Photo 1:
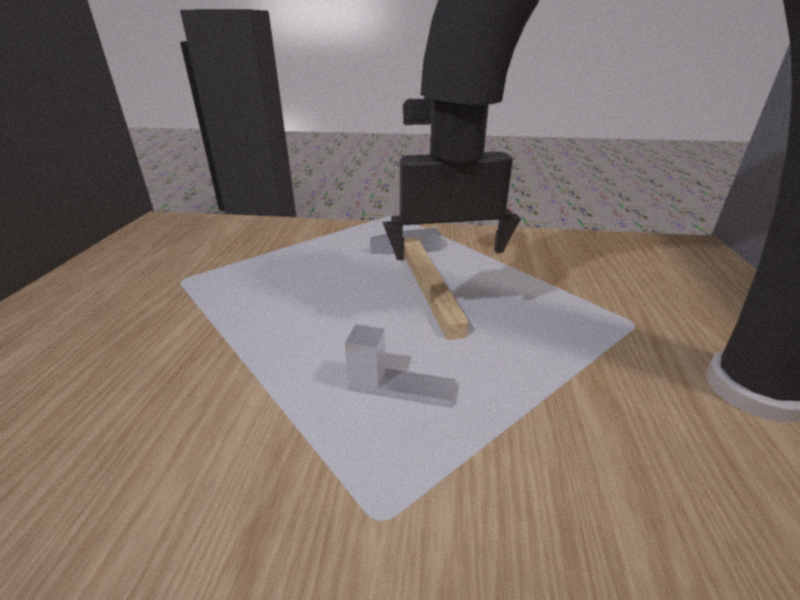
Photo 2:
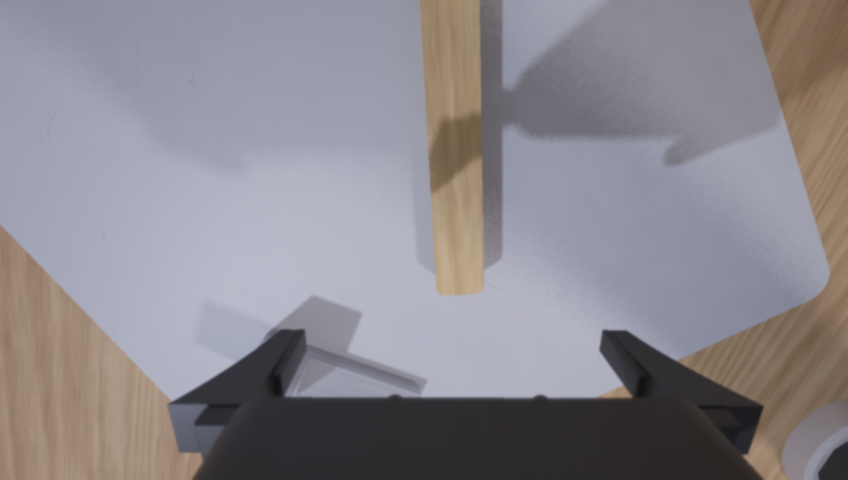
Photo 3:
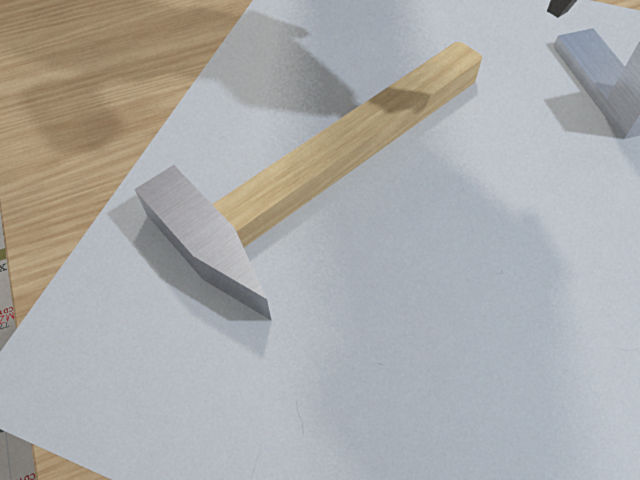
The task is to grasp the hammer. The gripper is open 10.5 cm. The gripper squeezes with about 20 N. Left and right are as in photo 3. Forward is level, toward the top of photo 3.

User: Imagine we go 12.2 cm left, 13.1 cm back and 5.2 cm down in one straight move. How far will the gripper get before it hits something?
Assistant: All the way
